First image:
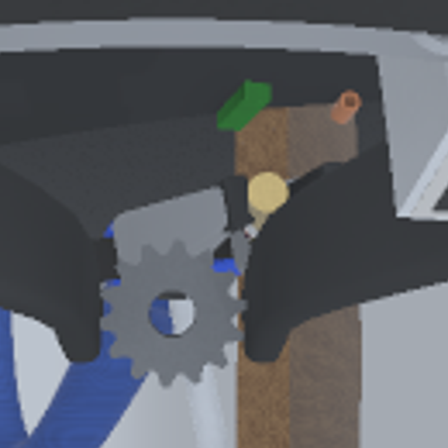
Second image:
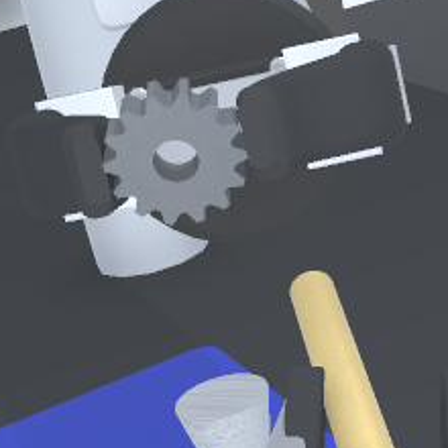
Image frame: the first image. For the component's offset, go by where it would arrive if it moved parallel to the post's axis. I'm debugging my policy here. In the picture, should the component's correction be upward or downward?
Upward
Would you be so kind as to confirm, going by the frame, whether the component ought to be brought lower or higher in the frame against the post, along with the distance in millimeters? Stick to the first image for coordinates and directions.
Higher, 22 mm
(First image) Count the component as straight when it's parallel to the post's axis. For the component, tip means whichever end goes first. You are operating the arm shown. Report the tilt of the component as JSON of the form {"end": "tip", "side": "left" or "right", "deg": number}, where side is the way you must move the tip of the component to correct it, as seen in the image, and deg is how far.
{"end": "tip", "side": "right", "deg": 6}
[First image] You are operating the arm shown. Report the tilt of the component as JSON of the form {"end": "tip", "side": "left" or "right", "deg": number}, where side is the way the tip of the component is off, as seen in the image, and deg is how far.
{"end": "tip", "side": "left", "deg": 6}
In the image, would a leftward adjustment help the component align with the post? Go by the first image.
No
